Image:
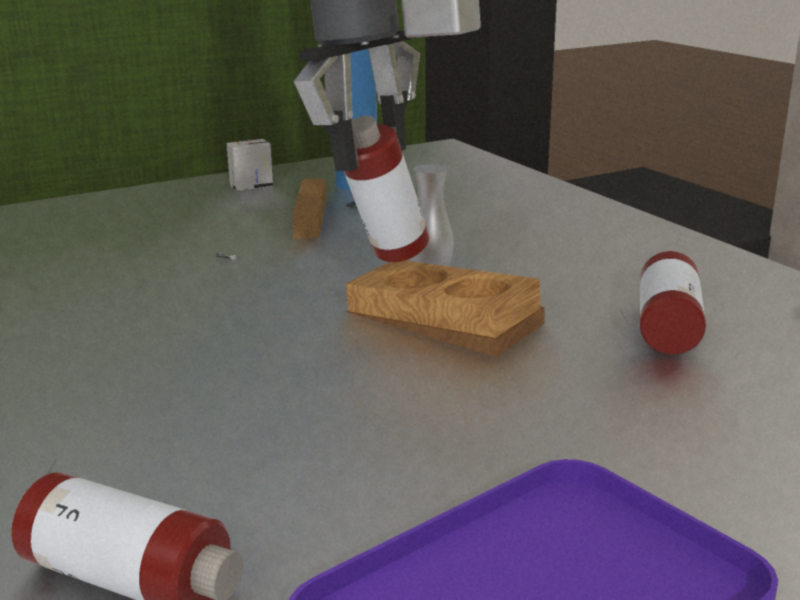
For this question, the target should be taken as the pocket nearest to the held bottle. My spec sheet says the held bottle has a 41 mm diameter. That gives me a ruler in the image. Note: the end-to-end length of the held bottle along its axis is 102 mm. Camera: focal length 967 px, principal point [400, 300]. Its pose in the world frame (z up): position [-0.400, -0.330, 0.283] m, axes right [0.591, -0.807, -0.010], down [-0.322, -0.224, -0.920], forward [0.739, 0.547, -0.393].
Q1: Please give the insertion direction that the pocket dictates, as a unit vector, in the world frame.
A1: [0.00, -0.10, -1.00]

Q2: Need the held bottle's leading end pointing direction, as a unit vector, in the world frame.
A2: [0.38, -0.05, -0.92]

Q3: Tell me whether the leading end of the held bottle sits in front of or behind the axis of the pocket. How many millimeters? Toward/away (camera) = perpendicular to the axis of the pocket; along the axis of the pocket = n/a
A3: Hard to tell from this view: somewhere between 4 mm in front and 6 mm behind. A closer look or another angle would help.

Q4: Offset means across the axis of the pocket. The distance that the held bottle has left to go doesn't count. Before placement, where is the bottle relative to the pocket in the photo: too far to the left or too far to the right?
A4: It's too far to the left.

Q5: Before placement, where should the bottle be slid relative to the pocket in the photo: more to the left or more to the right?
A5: It should be slid more to the right.

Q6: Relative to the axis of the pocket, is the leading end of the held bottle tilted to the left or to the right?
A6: Right

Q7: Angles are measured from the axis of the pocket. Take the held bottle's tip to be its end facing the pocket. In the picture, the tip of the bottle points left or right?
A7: right

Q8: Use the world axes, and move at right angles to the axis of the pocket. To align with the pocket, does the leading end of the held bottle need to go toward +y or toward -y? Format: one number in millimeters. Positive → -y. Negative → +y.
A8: 8

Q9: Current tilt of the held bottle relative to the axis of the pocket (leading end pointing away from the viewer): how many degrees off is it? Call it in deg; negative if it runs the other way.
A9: 20

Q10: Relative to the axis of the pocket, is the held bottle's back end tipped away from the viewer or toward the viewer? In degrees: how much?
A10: Toward, 20 deg

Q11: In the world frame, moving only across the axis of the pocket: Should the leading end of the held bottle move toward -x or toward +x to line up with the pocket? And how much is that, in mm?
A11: +x, 1 mm
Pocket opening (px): [414, 277]
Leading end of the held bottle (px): [402, 245]
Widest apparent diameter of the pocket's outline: 61 px
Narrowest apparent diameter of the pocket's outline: 19 px
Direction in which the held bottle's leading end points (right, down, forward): [0.27, 0.74, 0.62]
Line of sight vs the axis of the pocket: 72 deg
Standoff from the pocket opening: 23 mm
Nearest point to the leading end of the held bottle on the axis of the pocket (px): [412, 246]
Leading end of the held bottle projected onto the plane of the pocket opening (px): [405, 276]
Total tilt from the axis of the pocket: 22 deg
